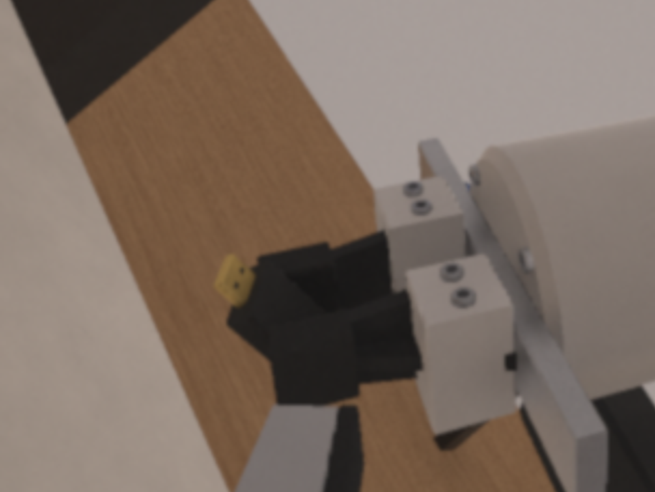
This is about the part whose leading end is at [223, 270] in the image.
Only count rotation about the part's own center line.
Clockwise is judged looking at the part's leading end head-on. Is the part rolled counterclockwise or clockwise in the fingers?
clockwise

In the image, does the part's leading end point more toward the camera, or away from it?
toward

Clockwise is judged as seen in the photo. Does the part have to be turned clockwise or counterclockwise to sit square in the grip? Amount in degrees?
counterclockwise, 25.9 degrees

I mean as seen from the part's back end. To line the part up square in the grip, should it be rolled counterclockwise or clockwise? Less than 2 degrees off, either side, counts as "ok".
clockwise

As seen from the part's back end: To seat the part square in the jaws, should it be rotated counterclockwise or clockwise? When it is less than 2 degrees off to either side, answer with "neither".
clockwise
